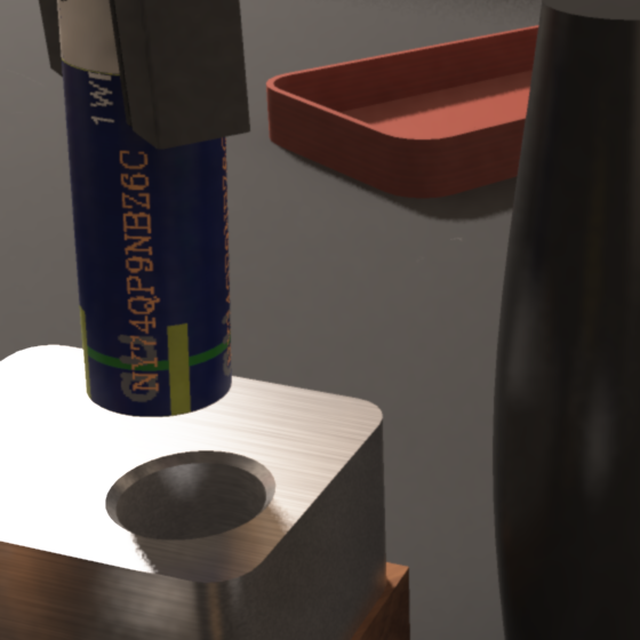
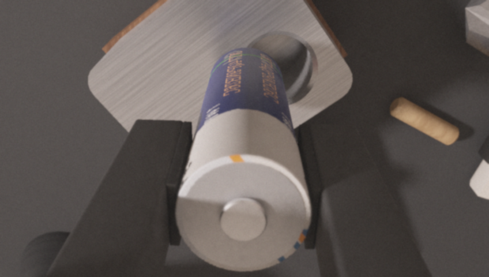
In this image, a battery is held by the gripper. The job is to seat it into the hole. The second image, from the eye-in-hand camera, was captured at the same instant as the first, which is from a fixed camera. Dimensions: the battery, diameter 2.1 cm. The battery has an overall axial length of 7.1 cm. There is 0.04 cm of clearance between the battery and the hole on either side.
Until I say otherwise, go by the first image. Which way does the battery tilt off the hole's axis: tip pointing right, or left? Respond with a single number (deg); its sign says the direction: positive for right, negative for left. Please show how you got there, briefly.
Tip at [159, 386]
30 mm back along its center line: [150, 197]
If it were straight, that would be at [140, 198]
The difference has a component of 10.4 px right
At about 7.43 px/mm, that's 10.4 / 7.43 = 1.4 mm
Its back end leans asin(1.4 / 30) = 3° that way, so its tip points left
So: -3
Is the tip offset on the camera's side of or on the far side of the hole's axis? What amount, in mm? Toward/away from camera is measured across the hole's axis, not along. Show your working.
The first image: tip at [159, 386], hole at [191, 492]
The second image: tip at [245, 83], hole at [278, 70]
Let g be the gap along the axis, d the offset away from the first image's camera, and s the offset to the right in the first image
s ≈ -3.0 mm
In the first image it looks 16.3 mm out along the axis: 0.85 g + 0.53 d = 16.3
In the second image it looks -9.7 mm across the axis (right is positive): -0.86 d + 0.5 s = -9.7
Solving: g = 13.2 mm, d = 9.5 mm
So: Far side, 9.5 mm
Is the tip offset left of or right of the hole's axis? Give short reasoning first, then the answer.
Tip at [159, 386], hole at [191, 492]
Gap along the axis ≈ 13.3 mm
Pushed straight in, it lands at [167, 462]
Its miss has a component of 20.5 px left
Scale that way ≈ 6.9 px/mm
Offset = 20.5 / 6.9 = 3.0 mm
So: Left
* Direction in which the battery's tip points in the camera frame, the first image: [-0.08, 0.91, 0.40]
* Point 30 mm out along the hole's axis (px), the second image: [284, 107]
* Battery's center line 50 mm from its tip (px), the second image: [244, 160]
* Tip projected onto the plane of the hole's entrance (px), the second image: [246, 68]
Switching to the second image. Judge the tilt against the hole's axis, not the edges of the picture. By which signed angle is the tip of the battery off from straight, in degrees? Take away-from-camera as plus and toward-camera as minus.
+3°
